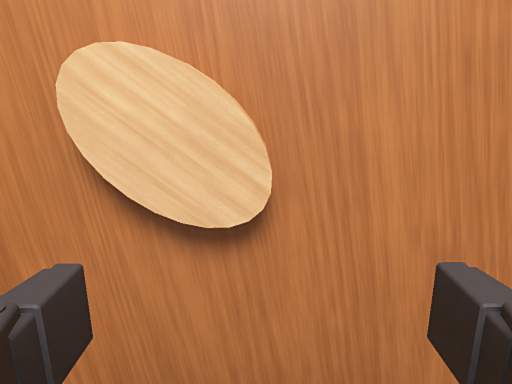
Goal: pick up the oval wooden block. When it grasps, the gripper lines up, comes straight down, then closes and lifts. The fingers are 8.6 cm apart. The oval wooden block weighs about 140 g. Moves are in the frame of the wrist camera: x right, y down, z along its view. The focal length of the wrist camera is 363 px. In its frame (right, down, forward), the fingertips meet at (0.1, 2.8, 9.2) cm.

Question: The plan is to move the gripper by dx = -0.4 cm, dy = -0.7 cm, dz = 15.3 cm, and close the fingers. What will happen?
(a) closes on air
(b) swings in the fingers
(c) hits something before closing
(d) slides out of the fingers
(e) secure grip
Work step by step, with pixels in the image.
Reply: Open fingertips: (187, 222) and (315, 222)
Their height above the table: 1.0 cm
Way in: a finger hits the oval wooden block at (171, 214).
Answer: c

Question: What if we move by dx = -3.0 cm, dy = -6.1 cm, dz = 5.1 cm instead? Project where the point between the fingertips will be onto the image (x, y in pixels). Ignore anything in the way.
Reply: (180, 107)

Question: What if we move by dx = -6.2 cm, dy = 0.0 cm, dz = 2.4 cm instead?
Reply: (64, 279)

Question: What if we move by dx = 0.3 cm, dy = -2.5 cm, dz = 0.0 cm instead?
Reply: (272, 203)

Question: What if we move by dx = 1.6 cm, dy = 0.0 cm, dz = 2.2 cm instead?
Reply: (308, 280)

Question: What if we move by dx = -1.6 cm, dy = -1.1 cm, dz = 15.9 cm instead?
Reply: (233, 215)

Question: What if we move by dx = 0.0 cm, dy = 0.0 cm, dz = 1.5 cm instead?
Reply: (258, 286)

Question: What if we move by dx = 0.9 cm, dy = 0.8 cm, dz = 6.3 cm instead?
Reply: (278, 276)
